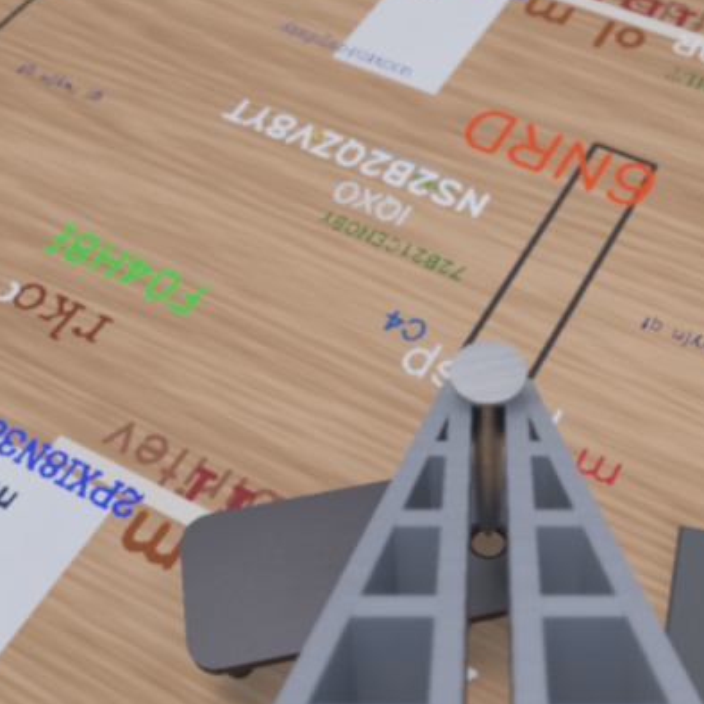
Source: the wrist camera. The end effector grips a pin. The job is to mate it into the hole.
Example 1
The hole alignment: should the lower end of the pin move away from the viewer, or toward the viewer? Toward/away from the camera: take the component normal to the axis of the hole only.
Away

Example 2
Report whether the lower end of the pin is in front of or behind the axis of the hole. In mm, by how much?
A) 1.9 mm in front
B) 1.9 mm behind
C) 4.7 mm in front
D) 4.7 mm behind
A

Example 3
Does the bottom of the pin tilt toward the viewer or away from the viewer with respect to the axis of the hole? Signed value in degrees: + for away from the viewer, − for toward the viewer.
-4

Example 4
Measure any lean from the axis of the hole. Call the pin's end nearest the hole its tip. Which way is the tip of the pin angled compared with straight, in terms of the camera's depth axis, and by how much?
Toward the camera, 4°

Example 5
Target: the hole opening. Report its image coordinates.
(488, 538)

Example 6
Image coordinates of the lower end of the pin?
(488, 535)

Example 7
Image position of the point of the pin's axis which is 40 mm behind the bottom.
(488, 382)

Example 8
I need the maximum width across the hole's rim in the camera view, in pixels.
34 px

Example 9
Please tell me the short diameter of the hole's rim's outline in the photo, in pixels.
31 px

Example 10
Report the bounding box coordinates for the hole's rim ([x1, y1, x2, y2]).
[471, 522, 505, 554]

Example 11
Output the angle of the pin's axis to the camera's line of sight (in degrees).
28 deg

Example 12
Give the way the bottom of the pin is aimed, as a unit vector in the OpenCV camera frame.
[0.00, 0.61, 0.79]

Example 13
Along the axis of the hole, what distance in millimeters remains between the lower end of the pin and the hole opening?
5.3 mm

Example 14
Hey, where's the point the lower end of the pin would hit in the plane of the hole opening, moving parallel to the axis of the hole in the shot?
(488, 549)
